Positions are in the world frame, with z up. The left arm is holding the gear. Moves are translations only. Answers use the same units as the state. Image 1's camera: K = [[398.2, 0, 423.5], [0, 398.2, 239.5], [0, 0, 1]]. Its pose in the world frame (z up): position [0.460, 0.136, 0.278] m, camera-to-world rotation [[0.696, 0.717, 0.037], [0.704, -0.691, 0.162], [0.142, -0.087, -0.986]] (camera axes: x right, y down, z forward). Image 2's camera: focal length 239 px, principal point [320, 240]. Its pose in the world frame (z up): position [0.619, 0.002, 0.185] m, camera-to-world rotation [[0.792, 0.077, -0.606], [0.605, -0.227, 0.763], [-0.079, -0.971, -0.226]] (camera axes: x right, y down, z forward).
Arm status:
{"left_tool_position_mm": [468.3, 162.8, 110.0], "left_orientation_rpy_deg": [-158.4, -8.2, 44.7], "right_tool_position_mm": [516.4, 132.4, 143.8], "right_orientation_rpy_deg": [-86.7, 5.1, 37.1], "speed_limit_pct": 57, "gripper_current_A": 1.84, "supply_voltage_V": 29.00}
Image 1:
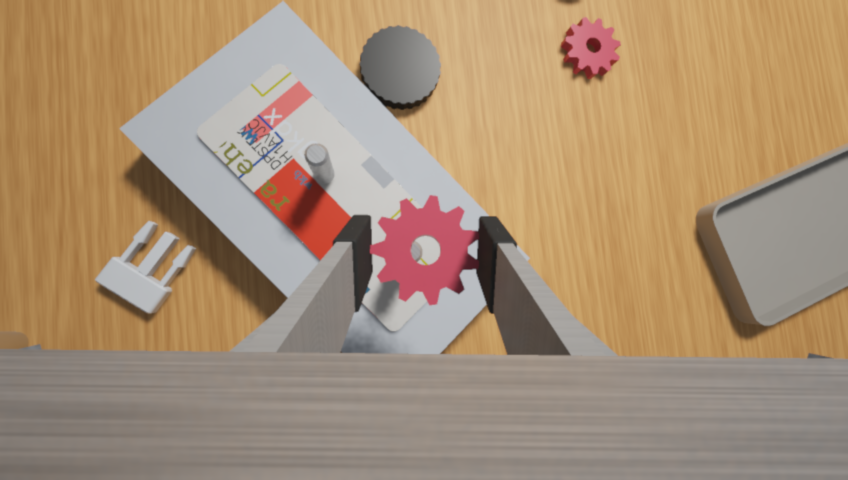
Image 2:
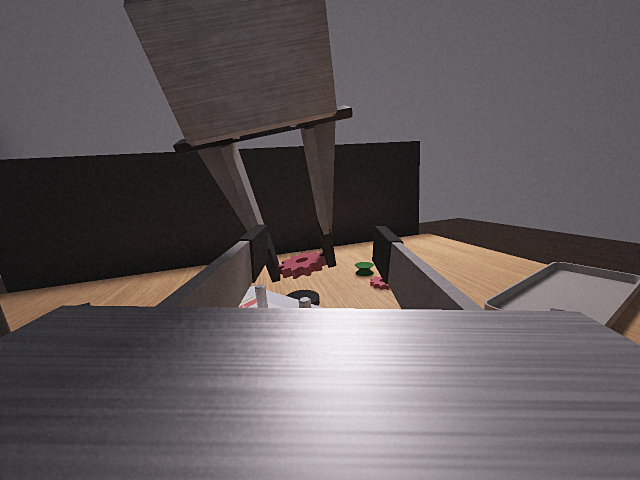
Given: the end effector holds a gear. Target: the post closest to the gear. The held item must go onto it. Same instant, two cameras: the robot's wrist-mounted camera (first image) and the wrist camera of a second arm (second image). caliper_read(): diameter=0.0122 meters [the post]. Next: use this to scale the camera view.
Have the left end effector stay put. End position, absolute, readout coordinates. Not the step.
[468.3, 162.8, 110.0]
